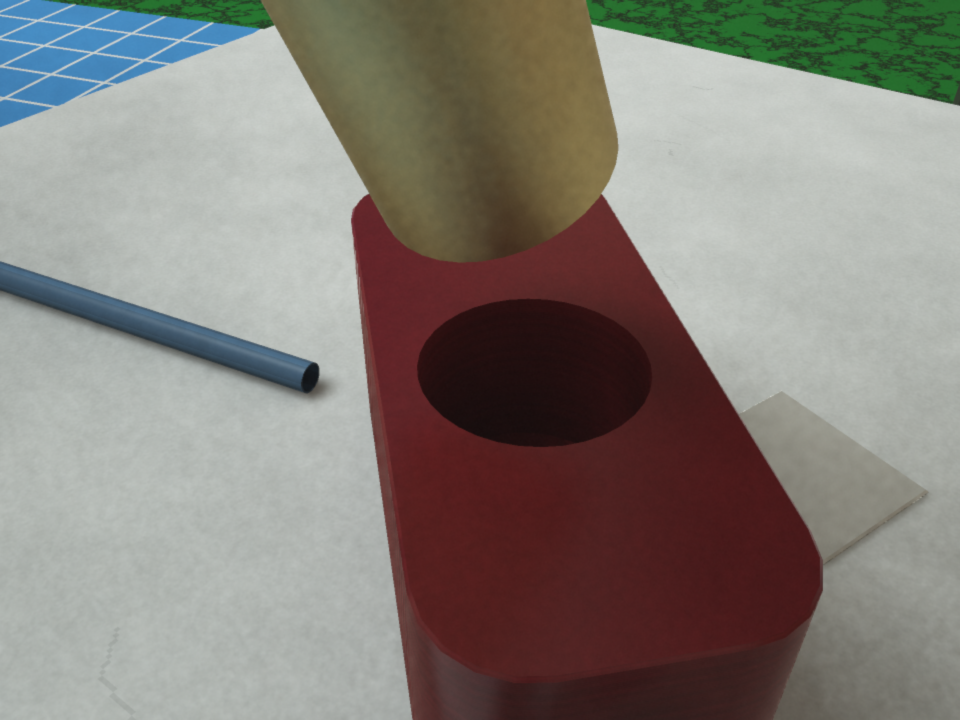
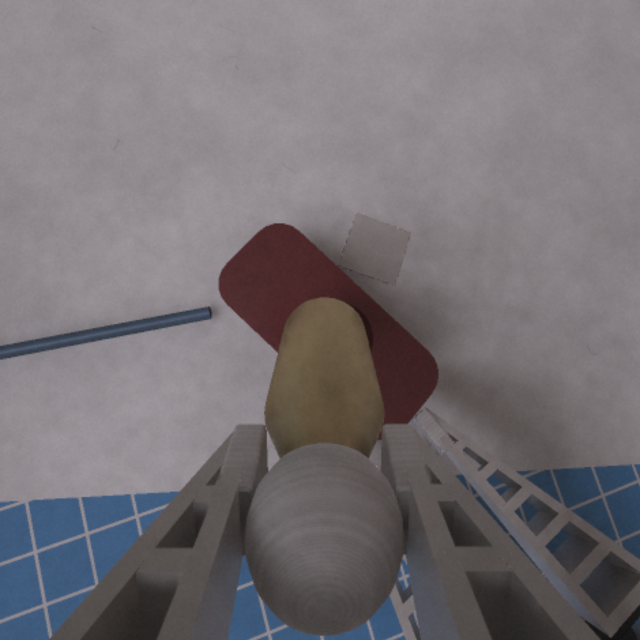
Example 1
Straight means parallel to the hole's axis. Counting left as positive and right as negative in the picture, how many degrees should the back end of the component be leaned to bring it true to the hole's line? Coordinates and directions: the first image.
-17°
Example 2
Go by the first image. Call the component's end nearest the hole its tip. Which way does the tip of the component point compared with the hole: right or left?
Right
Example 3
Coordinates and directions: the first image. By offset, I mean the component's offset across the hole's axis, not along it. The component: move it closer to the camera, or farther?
Closer
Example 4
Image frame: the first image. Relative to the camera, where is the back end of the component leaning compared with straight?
Toward the camera
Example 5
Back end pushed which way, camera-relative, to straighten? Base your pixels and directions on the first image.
Away from the camera.
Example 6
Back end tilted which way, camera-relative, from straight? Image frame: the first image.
Toward the camera.
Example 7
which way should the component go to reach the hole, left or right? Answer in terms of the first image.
right
